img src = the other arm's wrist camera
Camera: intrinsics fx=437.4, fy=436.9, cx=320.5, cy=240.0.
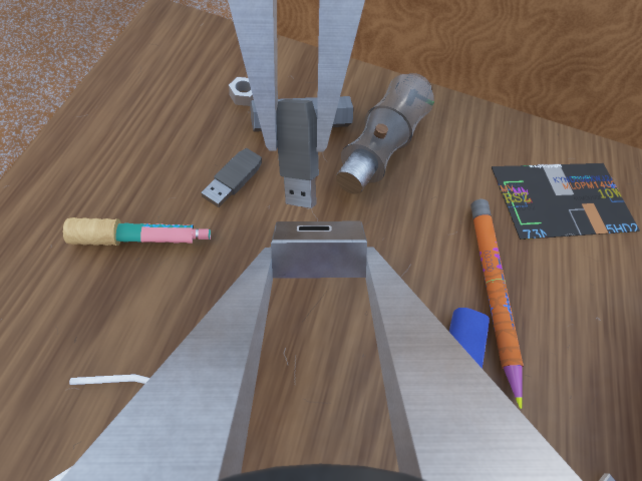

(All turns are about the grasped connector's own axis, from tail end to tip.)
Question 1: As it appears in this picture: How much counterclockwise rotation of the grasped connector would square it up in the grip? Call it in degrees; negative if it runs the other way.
27

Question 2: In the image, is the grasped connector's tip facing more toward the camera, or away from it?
Away

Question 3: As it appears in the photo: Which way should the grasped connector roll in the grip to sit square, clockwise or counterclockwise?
Counterclockwise

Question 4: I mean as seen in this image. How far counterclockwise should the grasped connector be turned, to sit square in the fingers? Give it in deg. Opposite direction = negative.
27
